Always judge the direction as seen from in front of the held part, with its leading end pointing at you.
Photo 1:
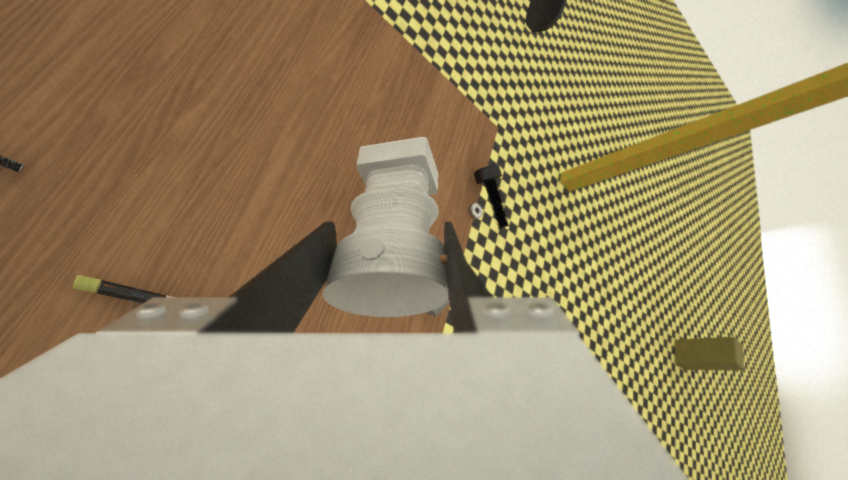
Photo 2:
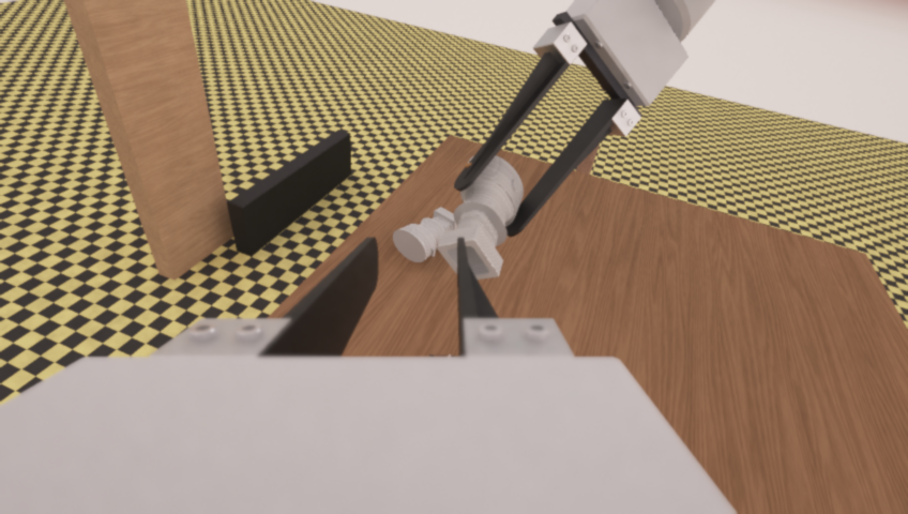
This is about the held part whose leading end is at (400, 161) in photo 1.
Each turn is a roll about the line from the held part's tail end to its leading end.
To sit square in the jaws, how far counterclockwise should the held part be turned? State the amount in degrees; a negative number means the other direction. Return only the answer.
14
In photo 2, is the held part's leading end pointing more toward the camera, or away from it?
Toward
